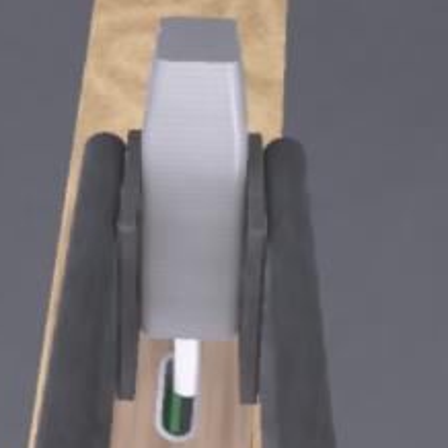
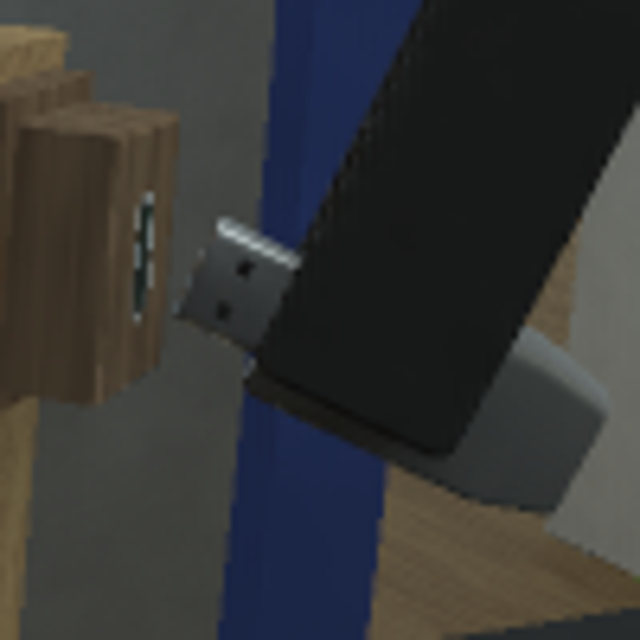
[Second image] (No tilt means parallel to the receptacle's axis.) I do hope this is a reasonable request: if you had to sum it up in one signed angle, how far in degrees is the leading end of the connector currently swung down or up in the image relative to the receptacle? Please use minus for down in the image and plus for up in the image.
+18.1°
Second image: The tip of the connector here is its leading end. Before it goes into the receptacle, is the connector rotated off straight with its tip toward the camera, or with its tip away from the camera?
It's rotated with its tip toward the camera.
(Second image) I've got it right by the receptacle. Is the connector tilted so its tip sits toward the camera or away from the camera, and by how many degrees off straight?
Tip toward the camera, 17.2°
